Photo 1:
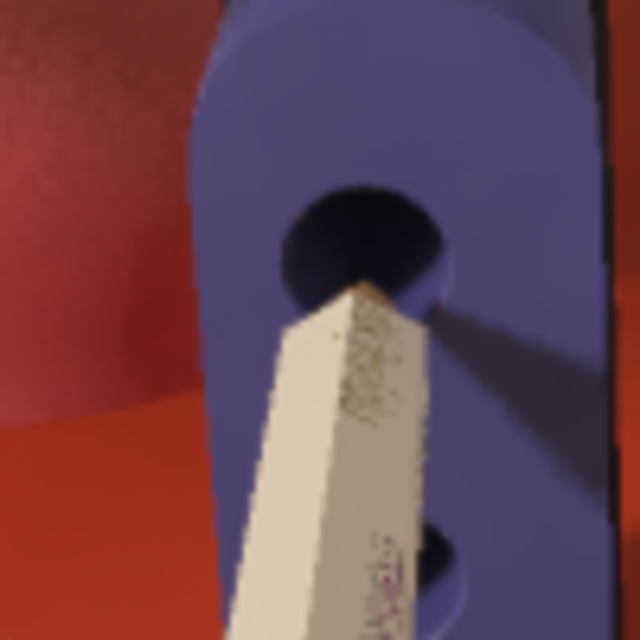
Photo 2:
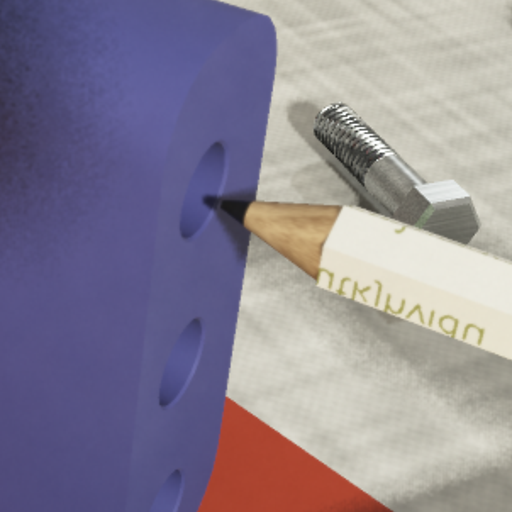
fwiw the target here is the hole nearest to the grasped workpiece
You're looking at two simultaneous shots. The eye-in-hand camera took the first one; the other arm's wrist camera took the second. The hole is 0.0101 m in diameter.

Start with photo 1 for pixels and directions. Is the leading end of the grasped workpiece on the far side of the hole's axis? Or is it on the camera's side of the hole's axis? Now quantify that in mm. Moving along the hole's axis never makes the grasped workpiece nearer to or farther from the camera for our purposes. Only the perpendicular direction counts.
0.7 mm to the far side
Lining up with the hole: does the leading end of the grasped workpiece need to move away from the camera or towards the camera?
Towards
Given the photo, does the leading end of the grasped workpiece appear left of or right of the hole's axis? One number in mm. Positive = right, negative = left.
0.2
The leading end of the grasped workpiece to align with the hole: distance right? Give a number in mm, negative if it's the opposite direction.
-0.2
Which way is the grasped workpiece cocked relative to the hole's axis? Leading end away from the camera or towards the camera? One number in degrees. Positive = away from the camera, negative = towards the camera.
0
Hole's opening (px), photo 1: (366, 264)
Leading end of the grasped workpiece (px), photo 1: (366, 287)
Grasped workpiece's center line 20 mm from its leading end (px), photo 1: (349, 423)
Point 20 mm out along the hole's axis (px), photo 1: (350, 396)
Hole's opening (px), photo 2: (205, 191)
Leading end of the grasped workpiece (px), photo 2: (222, 204)
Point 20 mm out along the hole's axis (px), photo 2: (395, 260)
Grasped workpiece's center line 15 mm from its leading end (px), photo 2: (364, 255)
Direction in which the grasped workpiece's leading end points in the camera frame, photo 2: [-0.85, -0.32, 0.41]
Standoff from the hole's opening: 2.0 mm
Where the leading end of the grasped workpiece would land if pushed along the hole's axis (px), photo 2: (204, 197)
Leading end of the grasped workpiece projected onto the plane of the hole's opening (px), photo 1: (368, 275)
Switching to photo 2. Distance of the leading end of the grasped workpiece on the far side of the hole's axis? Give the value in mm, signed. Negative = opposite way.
0.5
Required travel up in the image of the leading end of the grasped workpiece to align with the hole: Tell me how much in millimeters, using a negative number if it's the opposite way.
0.6
